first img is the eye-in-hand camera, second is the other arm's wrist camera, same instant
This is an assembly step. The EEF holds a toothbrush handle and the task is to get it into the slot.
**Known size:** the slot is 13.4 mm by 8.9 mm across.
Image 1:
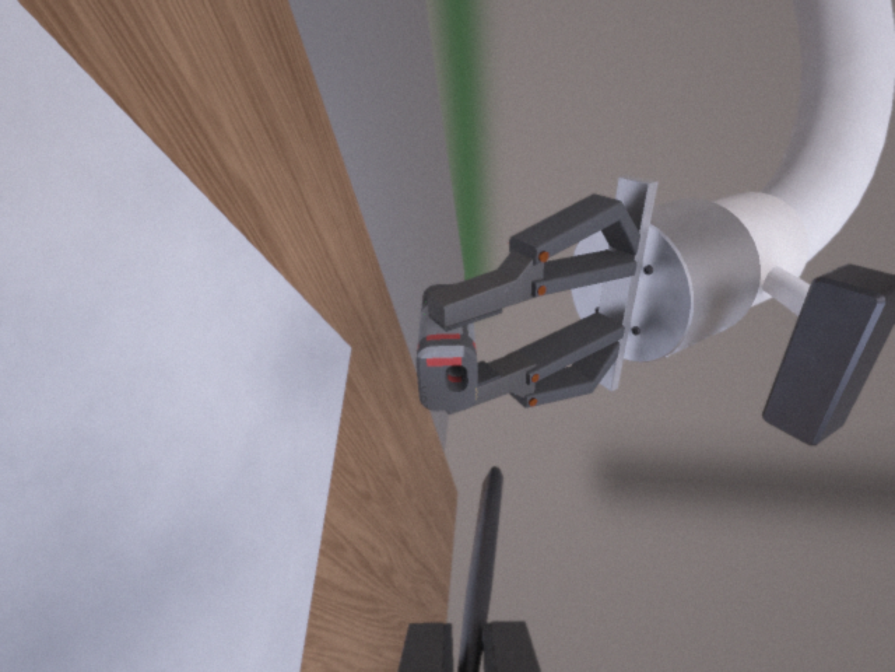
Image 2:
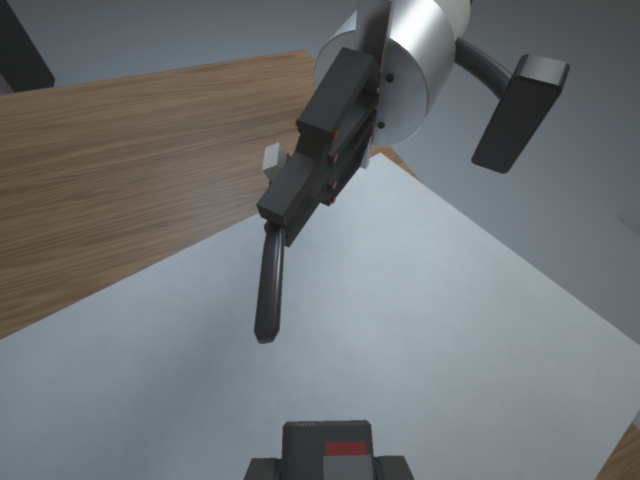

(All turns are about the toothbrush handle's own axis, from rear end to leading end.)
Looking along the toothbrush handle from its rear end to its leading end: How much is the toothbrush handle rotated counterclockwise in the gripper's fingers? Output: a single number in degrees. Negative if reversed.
-22

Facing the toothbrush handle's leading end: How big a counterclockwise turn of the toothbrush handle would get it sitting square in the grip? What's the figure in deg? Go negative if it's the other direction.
-22
